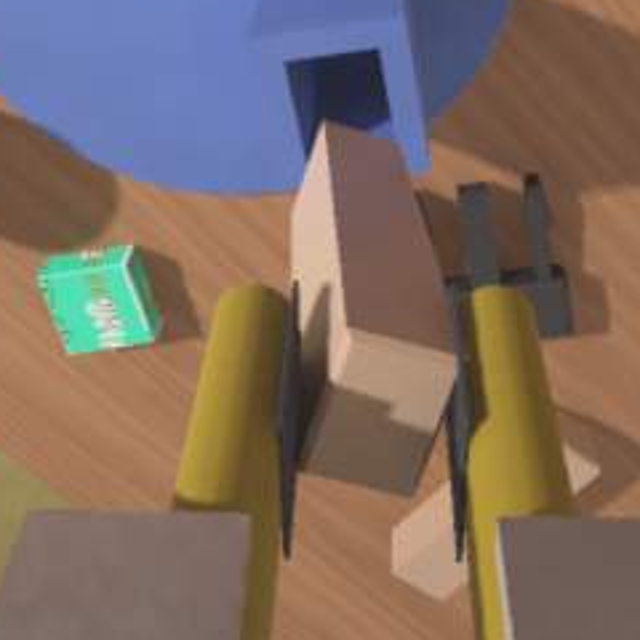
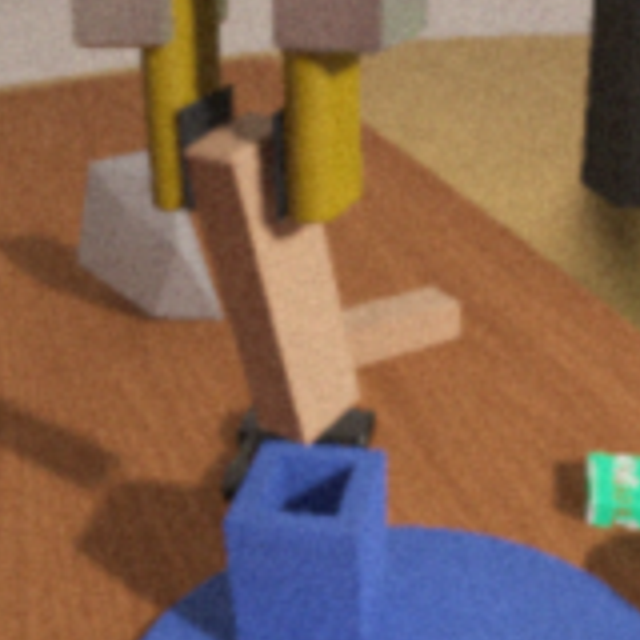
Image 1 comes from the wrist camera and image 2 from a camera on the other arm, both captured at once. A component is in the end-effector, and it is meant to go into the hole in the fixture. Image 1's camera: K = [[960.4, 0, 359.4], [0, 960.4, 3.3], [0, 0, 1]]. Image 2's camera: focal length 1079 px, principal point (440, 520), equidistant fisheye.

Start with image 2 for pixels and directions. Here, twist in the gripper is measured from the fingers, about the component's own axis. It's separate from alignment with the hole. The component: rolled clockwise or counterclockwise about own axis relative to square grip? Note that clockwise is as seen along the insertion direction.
Clockwise
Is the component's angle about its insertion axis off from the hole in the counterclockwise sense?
No.
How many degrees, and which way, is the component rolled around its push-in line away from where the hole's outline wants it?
28.4° clockwise.
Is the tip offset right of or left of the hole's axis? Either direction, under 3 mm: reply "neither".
neither
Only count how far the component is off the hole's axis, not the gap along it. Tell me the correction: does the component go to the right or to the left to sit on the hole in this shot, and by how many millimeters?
To the left, 1.5 millimeters
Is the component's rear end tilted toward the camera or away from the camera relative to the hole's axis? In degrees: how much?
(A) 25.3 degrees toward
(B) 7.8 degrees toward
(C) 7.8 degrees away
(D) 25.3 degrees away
B
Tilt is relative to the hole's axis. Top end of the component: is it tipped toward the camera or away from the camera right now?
toward
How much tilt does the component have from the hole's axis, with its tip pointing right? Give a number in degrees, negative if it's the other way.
9.2
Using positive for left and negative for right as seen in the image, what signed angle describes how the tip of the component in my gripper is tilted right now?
-9.2°
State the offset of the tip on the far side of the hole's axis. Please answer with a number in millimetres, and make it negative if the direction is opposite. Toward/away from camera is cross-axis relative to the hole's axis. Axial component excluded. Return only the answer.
5.7
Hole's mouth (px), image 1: (341, 106)
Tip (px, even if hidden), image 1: (344, 176)
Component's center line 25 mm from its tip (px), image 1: (354, 239)
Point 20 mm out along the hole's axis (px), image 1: (337, 164)
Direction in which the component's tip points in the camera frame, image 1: [-0.07, -0.21, 0.97]
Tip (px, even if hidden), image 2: (310, 415)
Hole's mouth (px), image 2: (307, 484)
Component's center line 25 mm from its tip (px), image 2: (287, 322)
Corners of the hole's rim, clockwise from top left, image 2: (281, 455), (356, 461), (336, 517), (255, 509)
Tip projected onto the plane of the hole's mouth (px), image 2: (313, 470)
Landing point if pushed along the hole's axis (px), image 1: (347, 133)
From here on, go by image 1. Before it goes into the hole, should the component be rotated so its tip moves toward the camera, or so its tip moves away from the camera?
It should be rotated so its tip moves toward the camera.
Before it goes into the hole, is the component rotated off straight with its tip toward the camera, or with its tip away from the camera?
It's rotated with its tip away from the camera.
